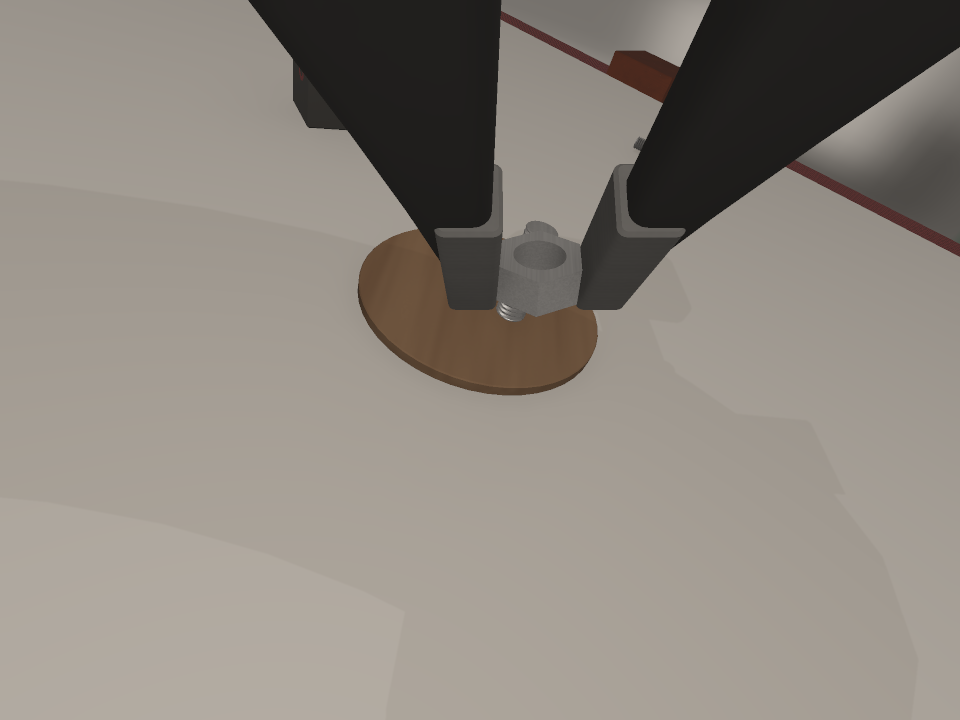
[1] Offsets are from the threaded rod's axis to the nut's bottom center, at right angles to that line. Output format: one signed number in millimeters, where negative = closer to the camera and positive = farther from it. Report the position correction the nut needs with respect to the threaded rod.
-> 36
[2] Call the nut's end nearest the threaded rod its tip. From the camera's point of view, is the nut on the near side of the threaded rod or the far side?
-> The near side.
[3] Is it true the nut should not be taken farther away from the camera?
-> No
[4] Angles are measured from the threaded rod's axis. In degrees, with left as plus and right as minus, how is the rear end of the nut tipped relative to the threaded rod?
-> +14°
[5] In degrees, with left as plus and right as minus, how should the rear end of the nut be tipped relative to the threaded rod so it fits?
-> -14°
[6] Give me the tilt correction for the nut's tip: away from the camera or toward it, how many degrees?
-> Toward the camera, 4°
